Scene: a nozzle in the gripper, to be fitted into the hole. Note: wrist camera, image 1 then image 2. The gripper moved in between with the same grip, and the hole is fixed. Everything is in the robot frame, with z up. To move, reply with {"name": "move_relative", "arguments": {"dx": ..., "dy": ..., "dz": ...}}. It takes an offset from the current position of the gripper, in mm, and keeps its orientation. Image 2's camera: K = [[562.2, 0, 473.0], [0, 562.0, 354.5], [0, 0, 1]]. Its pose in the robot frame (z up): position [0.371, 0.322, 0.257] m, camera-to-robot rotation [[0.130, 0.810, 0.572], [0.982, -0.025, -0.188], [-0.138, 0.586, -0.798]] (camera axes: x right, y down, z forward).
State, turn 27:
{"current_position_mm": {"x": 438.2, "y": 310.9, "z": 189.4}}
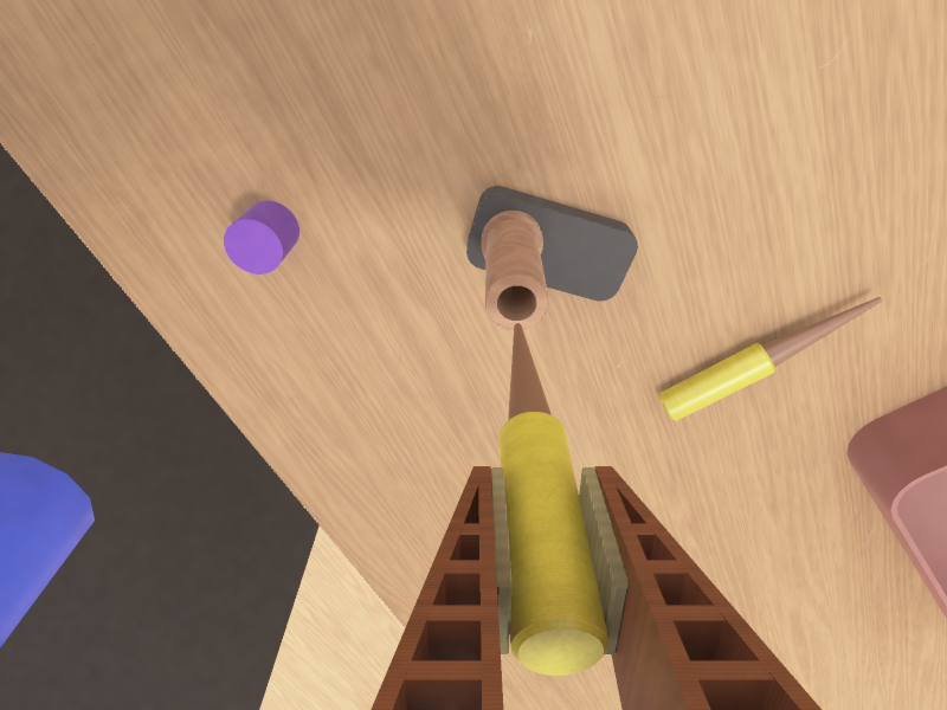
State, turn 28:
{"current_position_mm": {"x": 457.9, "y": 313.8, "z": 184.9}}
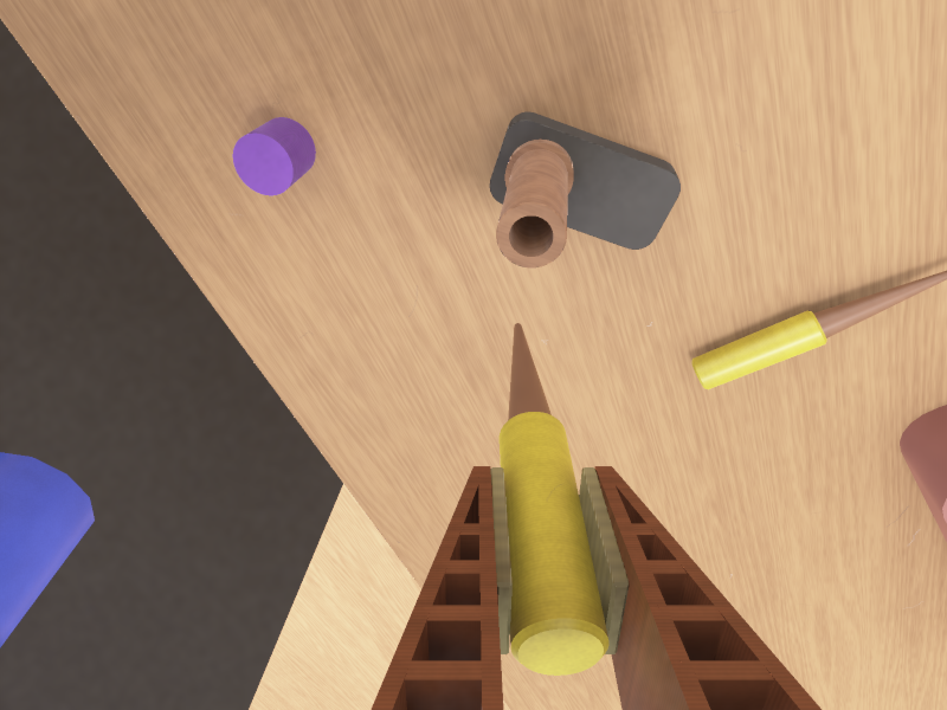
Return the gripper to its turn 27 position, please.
{"name": "move_relative", "arguments": {"dx": -19.7, "dy": -2.9, "dz": 4.5}}

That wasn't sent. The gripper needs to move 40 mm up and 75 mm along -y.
{"name": "move_relative", "arguments": {"dx": 0.0, "dy": -75.0, "dz": 40.0}}
